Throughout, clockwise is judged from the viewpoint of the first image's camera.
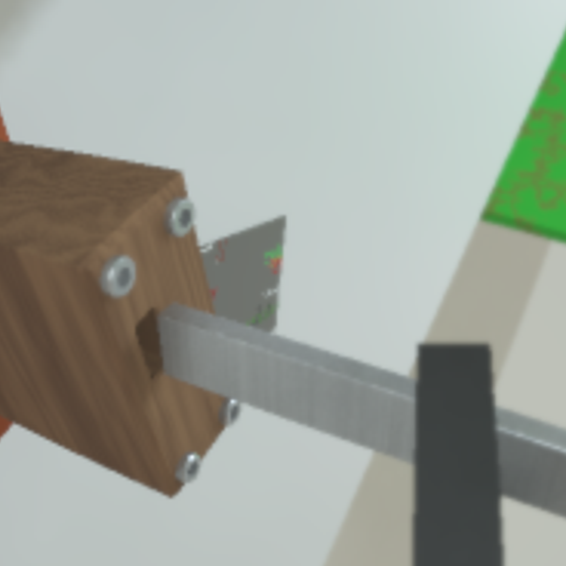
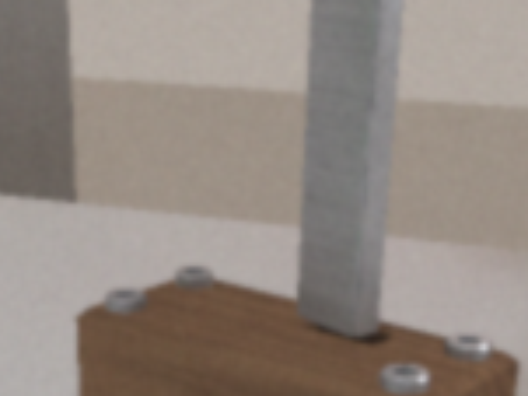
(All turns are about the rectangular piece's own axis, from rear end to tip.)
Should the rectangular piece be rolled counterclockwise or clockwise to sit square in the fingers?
Counterclockwise
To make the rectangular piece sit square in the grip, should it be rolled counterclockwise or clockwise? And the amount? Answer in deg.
13° counterclockwise
